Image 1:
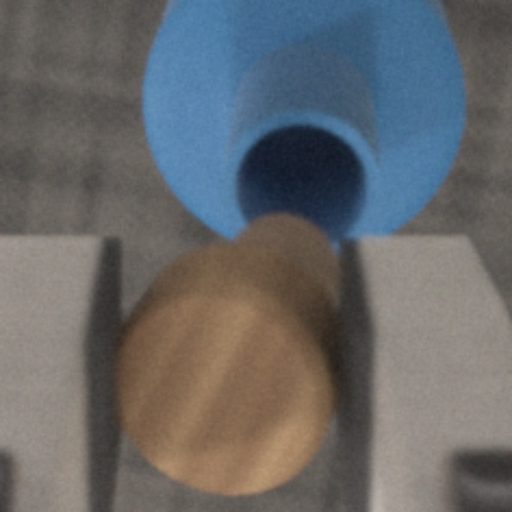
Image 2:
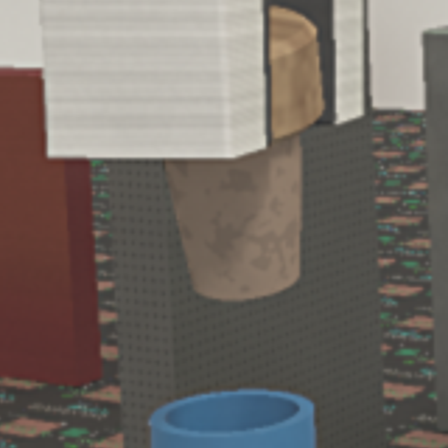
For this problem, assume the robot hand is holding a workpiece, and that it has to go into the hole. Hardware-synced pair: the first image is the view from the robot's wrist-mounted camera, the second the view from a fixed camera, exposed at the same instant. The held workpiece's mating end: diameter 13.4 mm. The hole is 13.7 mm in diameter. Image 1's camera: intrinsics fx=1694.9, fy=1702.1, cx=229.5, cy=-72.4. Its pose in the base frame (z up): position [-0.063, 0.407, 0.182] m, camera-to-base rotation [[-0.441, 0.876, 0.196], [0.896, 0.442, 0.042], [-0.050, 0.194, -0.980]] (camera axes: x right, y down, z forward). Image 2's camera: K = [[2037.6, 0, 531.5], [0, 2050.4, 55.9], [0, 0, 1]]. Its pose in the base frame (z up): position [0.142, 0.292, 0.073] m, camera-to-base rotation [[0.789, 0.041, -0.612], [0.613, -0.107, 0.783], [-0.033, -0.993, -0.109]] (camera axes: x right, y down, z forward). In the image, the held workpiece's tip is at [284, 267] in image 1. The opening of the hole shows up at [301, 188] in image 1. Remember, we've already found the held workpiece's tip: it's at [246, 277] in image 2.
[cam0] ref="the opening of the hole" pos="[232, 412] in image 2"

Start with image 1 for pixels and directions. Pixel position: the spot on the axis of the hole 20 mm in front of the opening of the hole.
[299, 263]
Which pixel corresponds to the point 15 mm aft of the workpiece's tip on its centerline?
[247, 335]
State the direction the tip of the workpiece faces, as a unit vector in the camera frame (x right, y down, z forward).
[0.25, -0.20, 0.95]
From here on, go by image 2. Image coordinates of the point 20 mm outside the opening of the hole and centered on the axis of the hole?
[222, 219]
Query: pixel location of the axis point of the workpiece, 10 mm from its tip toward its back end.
[236, 184]
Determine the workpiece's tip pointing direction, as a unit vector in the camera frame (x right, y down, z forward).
[0.06, 0.95, 0.30]
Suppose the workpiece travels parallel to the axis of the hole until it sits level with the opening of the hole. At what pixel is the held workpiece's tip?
[253, 417]
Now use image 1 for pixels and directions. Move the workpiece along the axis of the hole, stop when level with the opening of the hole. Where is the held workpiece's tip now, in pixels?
[287, 213]
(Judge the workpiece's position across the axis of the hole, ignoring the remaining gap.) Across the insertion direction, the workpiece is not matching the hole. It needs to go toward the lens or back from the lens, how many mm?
Toward the lens, 3 mm.
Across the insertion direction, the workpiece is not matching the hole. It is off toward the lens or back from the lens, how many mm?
Back from the lens, 3 mm.
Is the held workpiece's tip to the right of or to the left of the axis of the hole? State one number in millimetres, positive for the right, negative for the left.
-1
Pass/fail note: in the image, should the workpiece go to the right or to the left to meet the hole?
To the right
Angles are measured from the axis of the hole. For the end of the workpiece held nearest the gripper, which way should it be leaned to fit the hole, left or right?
right
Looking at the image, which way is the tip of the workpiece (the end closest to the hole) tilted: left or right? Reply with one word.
right
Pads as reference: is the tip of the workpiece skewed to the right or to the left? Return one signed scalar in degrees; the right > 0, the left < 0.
14
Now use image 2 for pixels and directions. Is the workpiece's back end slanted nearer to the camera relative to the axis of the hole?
Yes
